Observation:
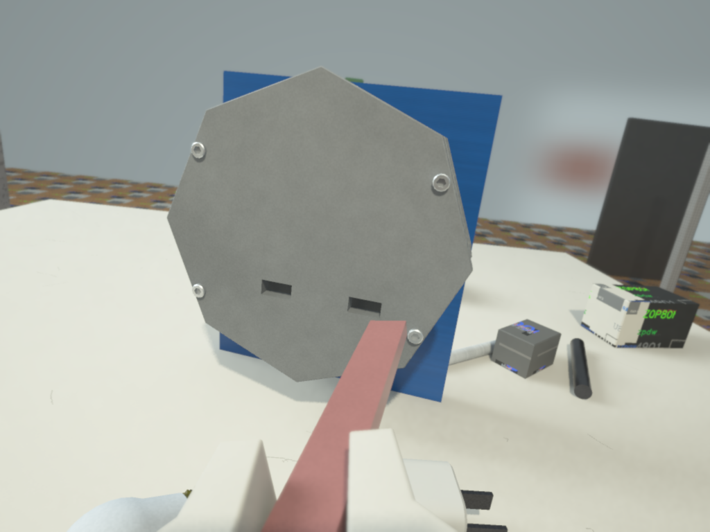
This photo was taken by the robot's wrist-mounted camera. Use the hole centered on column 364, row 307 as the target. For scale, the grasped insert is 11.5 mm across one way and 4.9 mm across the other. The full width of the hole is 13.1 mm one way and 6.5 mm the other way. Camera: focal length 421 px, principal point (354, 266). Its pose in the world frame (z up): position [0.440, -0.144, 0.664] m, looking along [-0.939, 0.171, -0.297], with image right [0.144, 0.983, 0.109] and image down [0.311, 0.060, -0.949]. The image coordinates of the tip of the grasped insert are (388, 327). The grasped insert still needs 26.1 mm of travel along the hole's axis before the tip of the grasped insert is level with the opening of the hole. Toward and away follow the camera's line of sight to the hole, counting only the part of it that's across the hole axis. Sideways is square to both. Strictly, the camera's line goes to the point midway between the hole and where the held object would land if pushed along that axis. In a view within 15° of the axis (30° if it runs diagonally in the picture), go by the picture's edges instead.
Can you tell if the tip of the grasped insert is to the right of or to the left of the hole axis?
Right
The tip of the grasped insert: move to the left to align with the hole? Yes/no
Yes
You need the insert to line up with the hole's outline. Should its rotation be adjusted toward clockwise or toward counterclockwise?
It should be adjusted toward clockwise.
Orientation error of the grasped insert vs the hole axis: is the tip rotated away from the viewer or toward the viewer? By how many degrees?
2° toward
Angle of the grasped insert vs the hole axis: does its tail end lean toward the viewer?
No
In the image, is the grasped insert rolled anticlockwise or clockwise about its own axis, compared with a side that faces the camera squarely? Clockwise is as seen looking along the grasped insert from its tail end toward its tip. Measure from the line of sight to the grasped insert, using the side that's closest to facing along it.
Anticlockwise
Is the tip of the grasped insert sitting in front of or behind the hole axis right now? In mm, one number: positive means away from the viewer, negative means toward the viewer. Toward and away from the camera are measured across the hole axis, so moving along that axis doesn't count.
-10.1
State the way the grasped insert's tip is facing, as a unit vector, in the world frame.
[-0.92, 0.39, 0.04]
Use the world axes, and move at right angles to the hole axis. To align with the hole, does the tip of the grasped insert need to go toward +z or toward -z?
-z
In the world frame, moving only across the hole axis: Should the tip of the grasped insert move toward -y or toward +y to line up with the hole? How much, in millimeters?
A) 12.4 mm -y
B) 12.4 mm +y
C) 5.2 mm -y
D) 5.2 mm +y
A
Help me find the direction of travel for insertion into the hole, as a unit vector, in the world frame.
[-0.92, 0.39, 0.00]
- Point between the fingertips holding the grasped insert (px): (314, 484)
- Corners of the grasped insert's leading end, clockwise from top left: (371, 321), (405, 321), (405, 333), (373, 332)
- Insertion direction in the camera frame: [0.25, -0.26, 0.93]
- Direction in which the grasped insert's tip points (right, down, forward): [0.25, -0.30, 0.92]
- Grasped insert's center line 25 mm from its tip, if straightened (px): (372, 365)
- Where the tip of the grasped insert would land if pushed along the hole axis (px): (400, 299)
